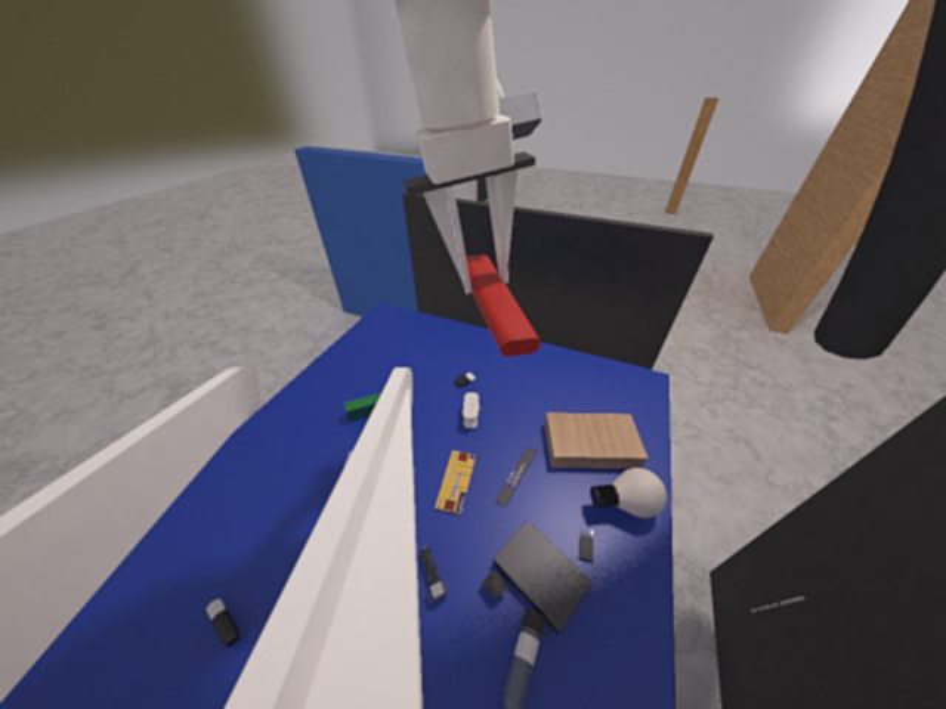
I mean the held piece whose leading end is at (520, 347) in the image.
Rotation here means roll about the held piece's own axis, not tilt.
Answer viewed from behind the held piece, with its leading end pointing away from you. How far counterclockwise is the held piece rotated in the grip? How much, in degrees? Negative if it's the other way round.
+13
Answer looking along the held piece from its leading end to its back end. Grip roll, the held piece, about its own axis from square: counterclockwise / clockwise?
Clockwise
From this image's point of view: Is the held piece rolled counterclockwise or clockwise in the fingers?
Clockwise
